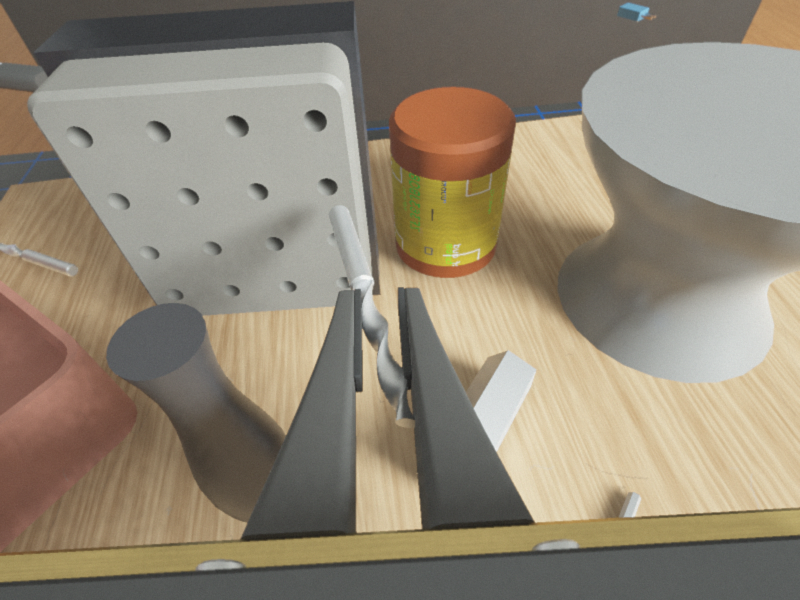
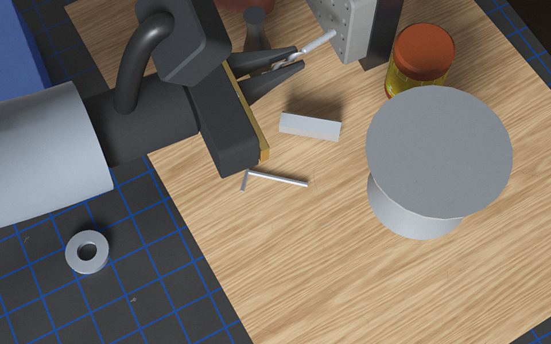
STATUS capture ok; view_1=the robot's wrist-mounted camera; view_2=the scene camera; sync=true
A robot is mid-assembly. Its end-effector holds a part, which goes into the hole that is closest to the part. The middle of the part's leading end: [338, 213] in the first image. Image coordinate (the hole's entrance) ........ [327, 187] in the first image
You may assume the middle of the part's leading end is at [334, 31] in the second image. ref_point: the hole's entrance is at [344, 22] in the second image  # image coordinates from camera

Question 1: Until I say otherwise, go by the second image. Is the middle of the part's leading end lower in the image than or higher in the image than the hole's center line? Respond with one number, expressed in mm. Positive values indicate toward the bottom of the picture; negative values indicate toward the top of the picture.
+3.4
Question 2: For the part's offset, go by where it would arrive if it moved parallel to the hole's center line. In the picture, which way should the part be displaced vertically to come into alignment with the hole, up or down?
Up
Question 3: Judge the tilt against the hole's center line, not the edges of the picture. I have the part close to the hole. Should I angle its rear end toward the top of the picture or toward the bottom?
Top
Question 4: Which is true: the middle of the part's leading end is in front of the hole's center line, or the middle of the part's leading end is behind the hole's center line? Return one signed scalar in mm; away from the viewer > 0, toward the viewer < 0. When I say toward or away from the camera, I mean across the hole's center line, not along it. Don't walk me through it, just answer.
+0.1
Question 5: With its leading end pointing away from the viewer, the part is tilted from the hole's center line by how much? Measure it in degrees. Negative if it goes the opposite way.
+9
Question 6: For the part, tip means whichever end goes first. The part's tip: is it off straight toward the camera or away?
Away, by 9°.
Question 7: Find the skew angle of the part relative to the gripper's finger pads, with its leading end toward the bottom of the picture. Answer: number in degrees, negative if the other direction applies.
-12
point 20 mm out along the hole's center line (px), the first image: [323, 239]
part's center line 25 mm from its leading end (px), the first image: [360, 279]
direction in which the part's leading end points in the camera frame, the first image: [-0.27, -0.70, 0.67]
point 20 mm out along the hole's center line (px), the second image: [317, 32]
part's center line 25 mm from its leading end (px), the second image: [305, 49]
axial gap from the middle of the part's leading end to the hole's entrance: 8.6 mm
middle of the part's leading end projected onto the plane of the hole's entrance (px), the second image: [346, 26]
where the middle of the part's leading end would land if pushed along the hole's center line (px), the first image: [339, 192]
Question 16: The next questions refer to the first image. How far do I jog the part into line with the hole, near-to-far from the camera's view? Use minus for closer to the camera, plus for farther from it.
-1.2 mm
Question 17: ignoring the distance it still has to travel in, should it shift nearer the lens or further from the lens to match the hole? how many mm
nearer the lens, 1.2 mm
